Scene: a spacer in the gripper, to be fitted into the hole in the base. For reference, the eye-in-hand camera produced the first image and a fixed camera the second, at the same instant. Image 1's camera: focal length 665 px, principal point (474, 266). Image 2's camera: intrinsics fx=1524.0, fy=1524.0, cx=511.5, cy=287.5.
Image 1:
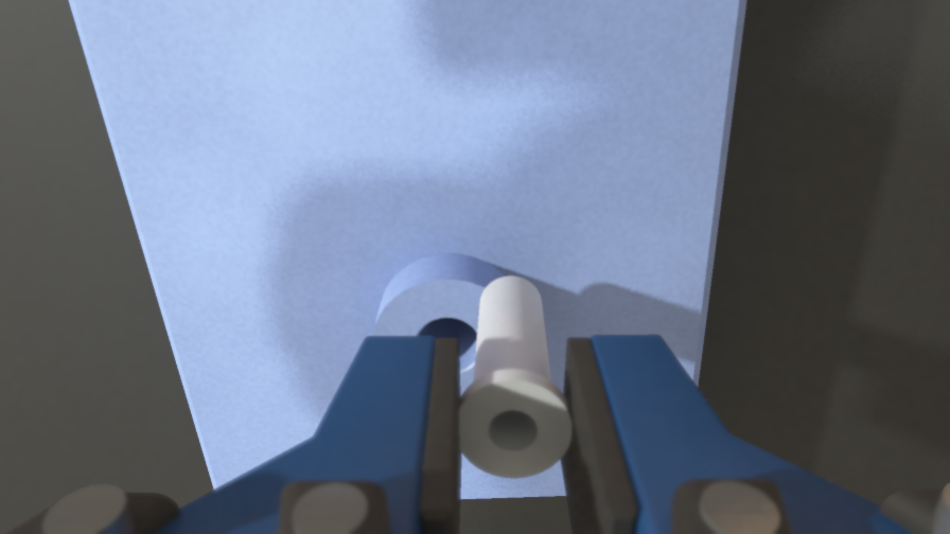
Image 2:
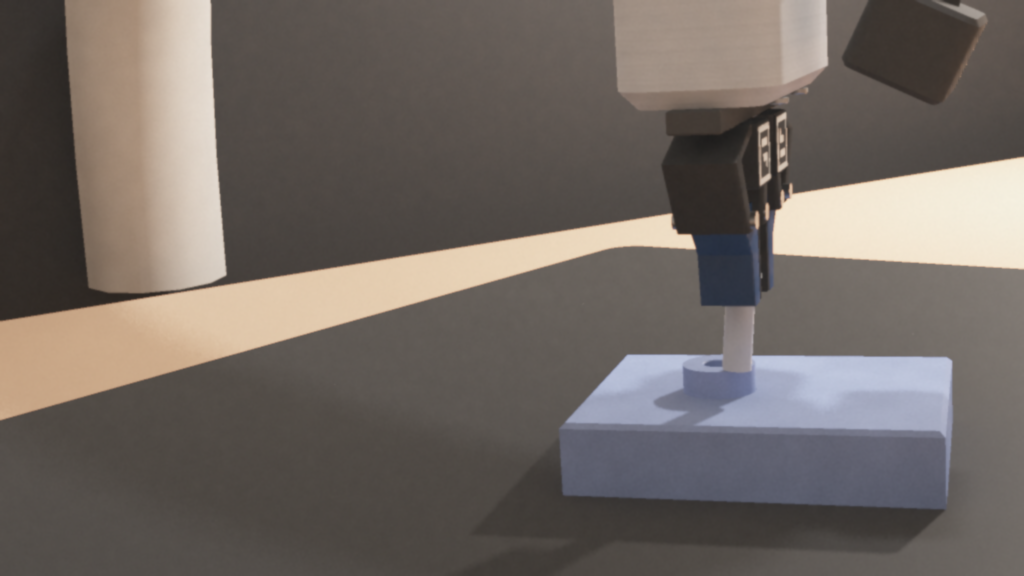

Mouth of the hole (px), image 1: (448, 346)
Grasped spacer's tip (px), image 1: (510, 304)
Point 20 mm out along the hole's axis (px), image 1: (441, 447)
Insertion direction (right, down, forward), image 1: [0.00, -0.45, 0.90]
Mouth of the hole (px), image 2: (718, 363)
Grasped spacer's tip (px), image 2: (736, 369)
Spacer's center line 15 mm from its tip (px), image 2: (739, 316)
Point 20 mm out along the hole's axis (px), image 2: (716, 294)
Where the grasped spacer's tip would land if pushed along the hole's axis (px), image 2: (736, 370)
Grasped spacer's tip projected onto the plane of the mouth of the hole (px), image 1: (510, 302)
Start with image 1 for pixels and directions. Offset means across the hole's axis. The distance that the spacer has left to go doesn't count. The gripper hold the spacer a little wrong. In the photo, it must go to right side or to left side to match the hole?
Left side
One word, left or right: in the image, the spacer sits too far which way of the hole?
right
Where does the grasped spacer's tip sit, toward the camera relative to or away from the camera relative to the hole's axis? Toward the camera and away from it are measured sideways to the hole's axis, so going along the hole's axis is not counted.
Toward
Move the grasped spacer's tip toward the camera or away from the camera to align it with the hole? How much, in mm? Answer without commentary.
Away, 6.8 mm
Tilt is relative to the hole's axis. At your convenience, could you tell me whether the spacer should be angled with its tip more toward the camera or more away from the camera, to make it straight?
Toward
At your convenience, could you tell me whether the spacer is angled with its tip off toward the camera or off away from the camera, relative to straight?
Away
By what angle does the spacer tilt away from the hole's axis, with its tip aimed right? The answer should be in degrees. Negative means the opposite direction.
+2
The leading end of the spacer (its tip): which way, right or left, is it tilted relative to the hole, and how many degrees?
Right, 2°
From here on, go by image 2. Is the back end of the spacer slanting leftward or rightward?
It slants rightward.
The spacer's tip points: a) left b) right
a
